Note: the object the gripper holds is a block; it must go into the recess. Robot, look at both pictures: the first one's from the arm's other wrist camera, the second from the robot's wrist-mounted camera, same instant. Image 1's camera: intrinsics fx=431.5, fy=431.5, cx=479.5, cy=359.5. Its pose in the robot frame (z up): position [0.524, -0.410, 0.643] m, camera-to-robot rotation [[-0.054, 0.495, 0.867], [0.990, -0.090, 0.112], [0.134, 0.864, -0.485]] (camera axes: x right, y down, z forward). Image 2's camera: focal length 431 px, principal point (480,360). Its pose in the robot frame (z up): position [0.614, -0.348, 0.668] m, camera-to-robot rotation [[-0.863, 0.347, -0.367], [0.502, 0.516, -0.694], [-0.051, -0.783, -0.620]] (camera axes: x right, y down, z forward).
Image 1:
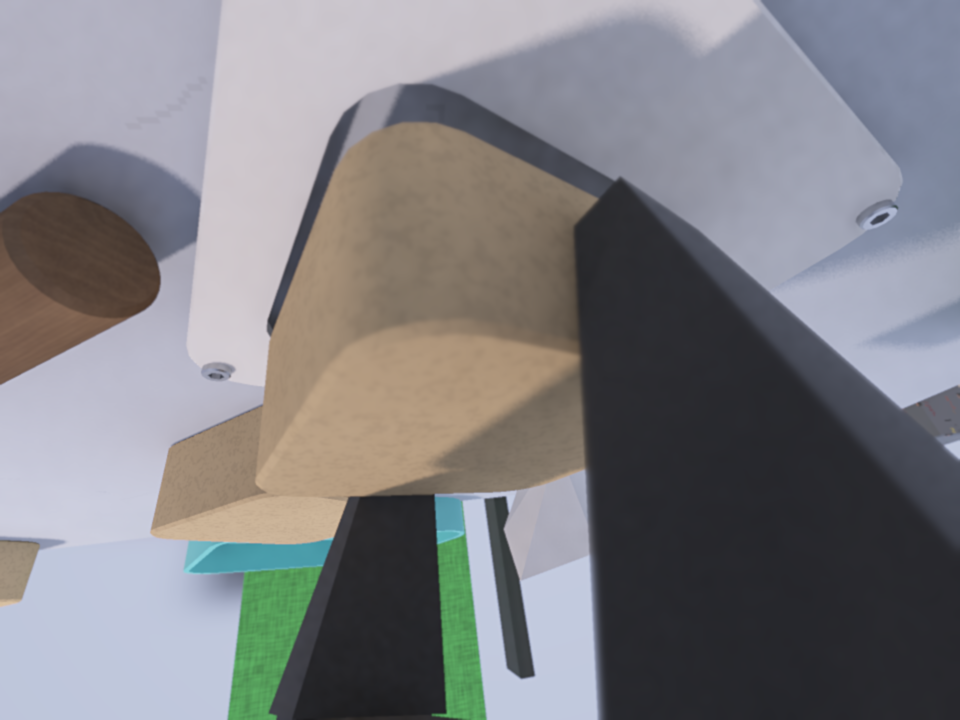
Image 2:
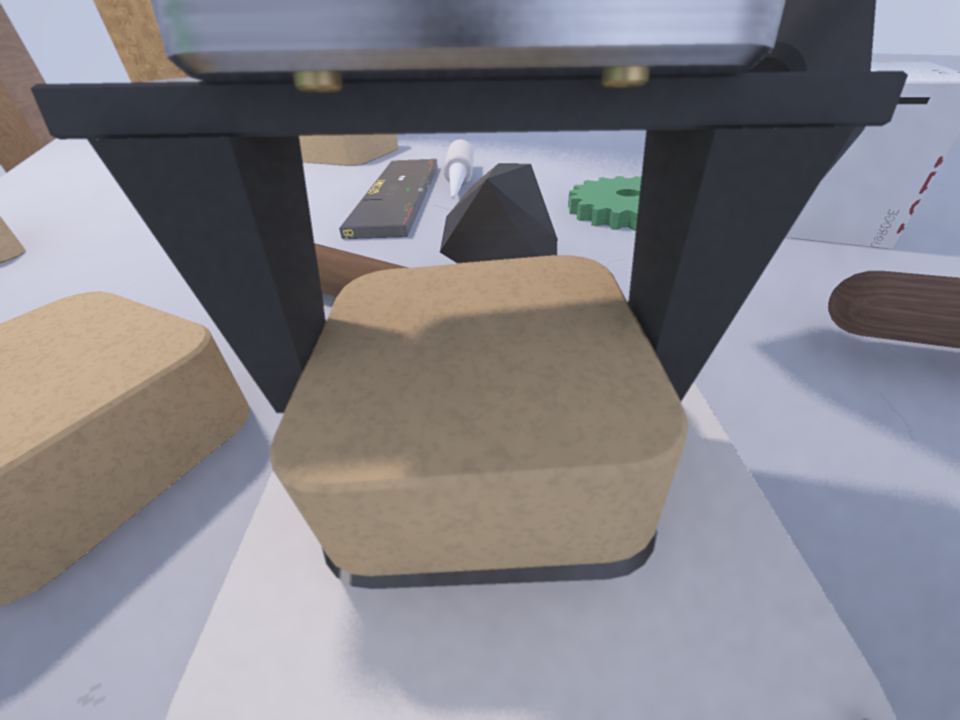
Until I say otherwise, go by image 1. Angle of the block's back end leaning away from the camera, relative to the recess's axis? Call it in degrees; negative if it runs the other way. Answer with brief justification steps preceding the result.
If it were straight, the block would be seen about 55° from end-on
It's seen about 57° from end-on
Its back end leans 57 - 55 = 2° away from the camera, so its leading end points towards the camera
=> 2
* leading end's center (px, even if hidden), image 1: (472,313)
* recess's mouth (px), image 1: (470,298)
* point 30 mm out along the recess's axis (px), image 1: (495,464)
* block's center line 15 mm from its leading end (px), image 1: (484,392)
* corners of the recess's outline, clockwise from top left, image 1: (362,38), (716,237), (508,391), (256,351)
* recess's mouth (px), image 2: (484,441)
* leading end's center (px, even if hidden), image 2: (484,431)
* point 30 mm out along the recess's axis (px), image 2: (477,325)
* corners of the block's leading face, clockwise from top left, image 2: (374,356), (590,340), (667,556), (315,576)
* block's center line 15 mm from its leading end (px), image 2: (478,378)
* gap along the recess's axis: 3.2 mm
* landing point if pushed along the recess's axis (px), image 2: (484,441)
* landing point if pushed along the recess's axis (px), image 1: (469,298)
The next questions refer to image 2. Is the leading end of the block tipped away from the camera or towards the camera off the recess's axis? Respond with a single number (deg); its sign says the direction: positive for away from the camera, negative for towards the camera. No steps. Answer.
1
